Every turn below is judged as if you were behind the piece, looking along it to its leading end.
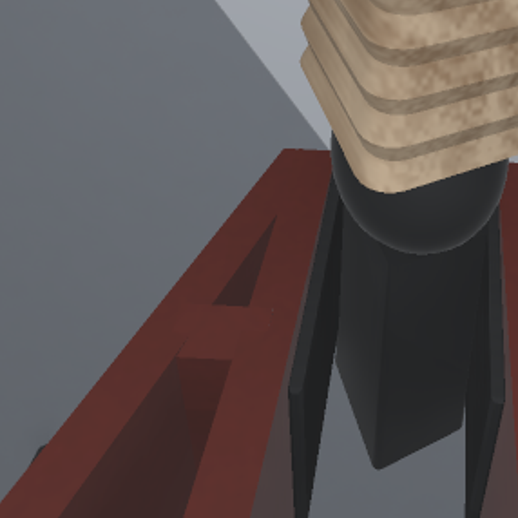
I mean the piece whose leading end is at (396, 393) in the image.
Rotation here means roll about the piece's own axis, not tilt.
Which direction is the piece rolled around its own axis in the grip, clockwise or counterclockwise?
counterclockwise
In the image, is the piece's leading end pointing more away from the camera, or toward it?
away
